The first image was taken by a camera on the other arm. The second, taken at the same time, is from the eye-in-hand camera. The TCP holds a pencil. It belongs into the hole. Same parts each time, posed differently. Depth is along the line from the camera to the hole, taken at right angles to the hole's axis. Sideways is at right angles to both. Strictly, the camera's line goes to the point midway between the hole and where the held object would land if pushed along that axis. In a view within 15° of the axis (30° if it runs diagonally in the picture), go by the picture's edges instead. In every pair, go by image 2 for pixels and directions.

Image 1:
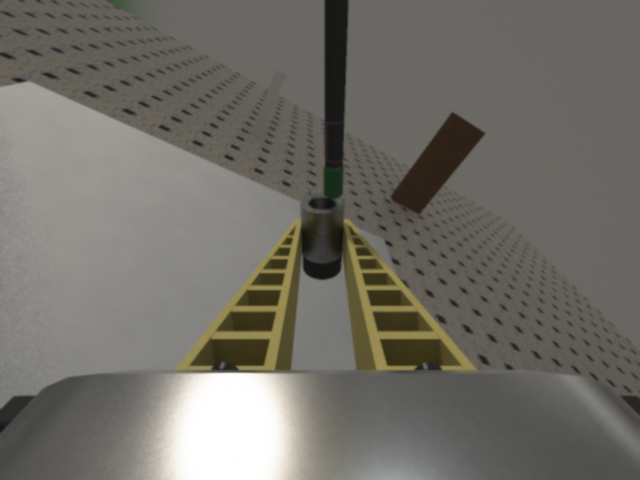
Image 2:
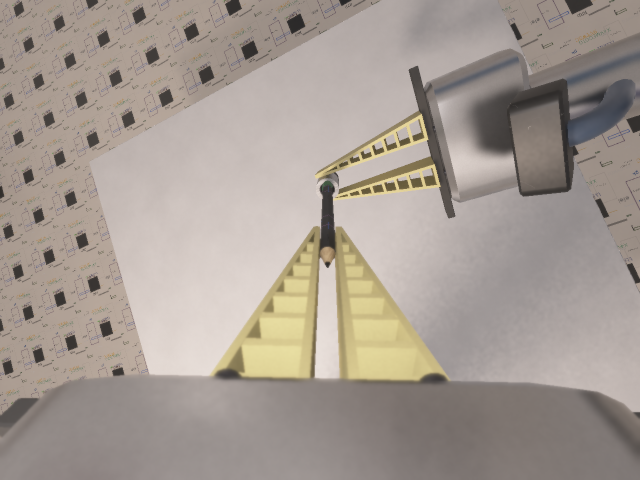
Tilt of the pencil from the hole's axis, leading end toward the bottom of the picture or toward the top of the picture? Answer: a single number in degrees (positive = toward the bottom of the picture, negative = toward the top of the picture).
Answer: 0.0
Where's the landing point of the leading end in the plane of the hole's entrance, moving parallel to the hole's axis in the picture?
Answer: (327, 183)

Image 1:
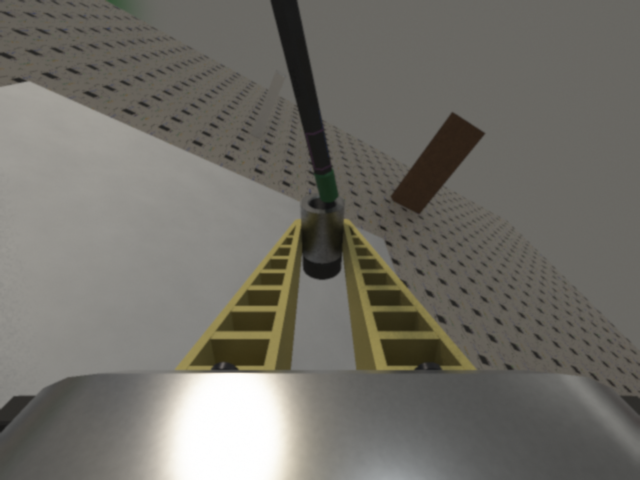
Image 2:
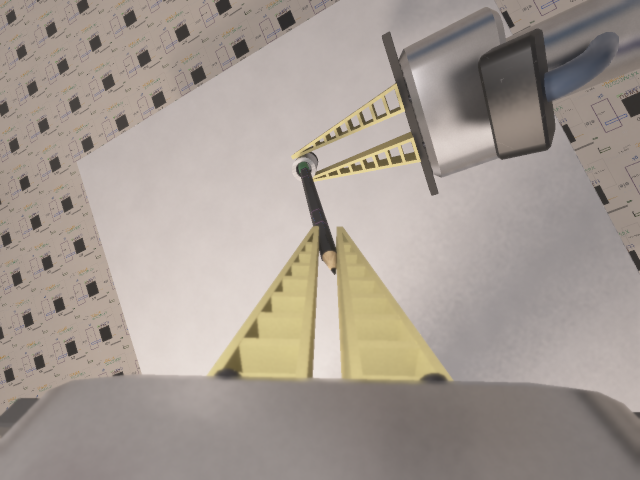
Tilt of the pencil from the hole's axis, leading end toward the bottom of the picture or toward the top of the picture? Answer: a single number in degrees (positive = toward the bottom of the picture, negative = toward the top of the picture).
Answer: -8.3
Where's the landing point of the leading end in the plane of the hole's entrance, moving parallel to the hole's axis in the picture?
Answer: (303, 165)

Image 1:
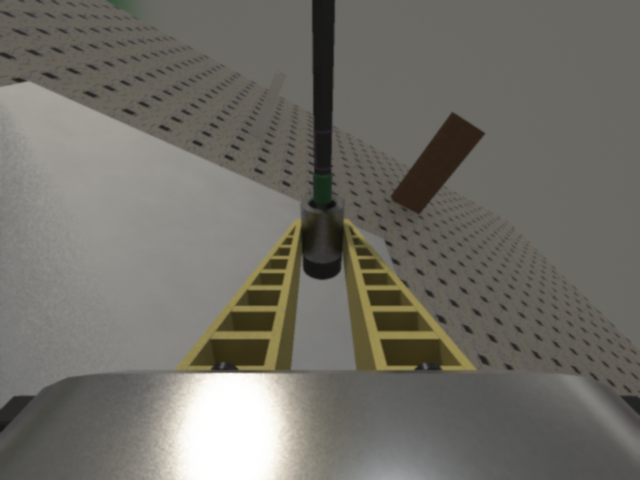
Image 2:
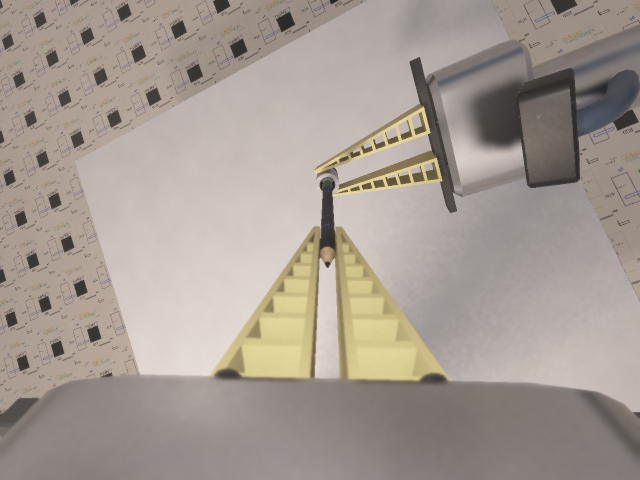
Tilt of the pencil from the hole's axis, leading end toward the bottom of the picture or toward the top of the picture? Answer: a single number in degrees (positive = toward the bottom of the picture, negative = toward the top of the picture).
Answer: 0.0
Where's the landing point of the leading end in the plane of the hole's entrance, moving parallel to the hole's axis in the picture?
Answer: (327, 185)

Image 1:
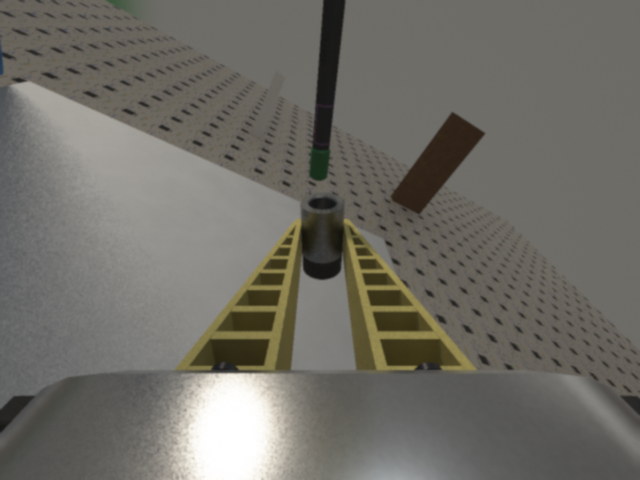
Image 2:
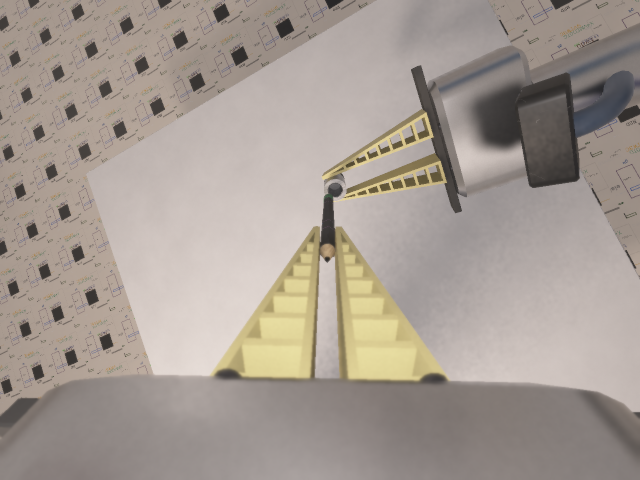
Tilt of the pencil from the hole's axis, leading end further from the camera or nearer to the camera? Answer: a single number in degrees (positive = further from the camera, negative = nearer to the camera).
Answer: 5.4
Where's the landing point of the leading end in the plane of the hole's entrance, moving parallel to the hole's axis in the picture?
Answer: (328, 195)

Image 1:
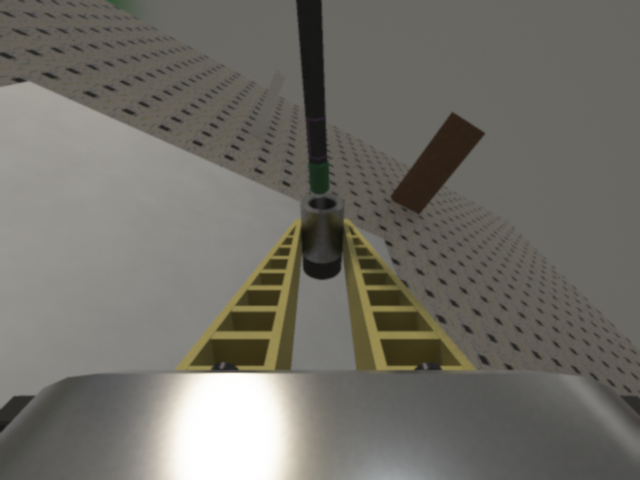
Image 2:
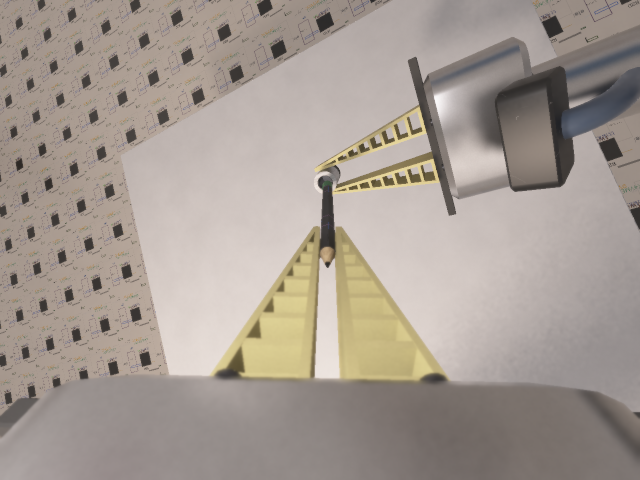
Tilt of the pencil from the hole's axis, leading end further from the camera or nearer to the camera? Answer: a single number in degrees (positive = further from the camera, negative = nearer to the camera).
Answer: 3.6
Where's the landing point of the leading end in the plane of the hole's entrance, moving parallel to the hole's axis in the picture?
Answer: (328, 183)
